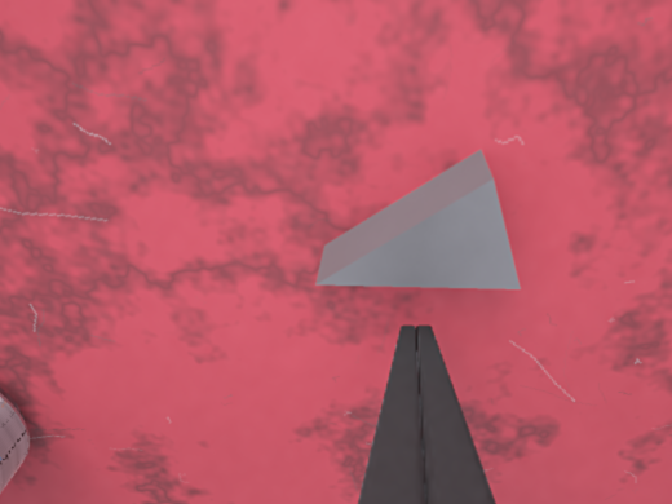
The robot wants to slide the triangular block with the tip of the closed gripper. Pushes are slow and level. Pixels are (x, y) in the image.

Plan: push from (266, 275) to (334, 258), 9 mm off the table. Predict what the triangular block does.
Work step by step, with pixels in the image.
In the image, it goes mostly right.
The center of mass is at (438, 233).
The push's line passes through the center of mass.
Pushing right, through the center of mass, slides it with almost no turn.
Answer: It slides along with almost no turn.
